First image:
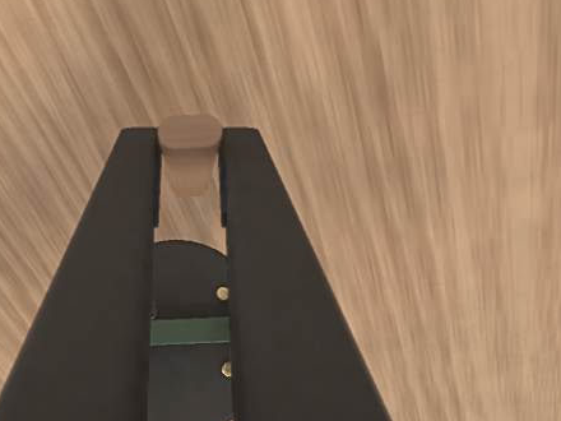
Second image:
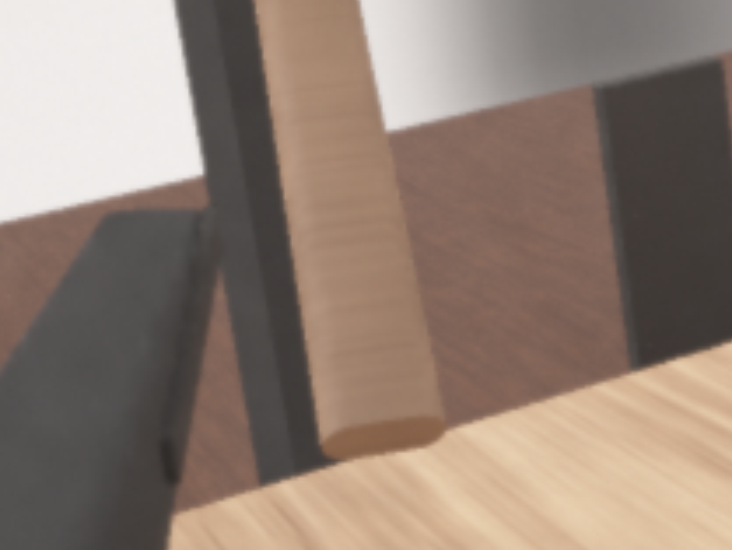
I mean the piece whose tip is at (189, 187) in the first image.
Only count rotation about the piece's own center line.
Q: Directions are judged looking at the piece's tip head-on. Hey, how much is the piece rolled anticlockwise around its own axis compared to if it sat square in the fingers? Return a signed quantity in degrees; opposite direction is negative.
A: -3
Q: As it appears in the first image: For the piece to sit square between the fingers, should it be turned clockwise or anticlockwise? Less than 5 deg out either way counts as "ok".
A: ok
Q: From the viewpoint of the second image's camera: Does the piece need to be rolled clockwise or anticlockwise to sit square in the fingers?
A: anticlockwise
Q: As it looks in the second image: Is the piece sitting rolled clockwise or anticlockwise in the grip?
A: clockwise
